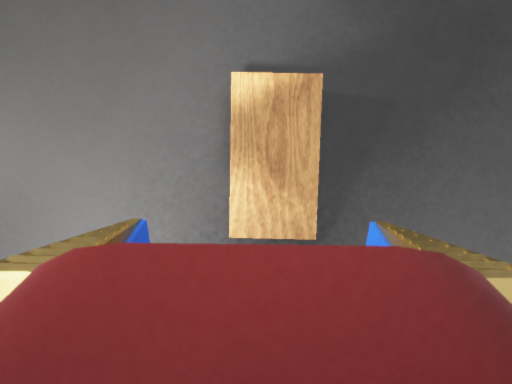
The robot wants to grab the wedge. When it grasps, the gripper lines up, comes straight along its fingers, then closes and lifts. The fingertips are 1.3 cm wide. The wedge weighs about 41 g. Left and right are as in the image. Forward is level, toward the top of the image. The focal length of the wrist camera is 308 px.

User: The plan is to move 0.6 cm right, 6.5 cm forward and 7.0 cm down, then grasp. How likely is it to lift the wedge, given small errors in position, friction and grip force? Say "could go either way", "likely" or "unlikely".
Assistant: could go either way

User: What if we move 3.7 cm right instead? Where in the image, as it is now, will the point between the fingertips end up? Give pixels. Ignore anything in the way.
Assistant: (362, 236)

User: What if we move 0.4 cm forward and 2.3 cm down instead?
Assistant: (257, 224)

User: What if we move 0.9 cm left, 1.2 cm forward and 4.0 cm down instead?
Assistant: (239, 206)
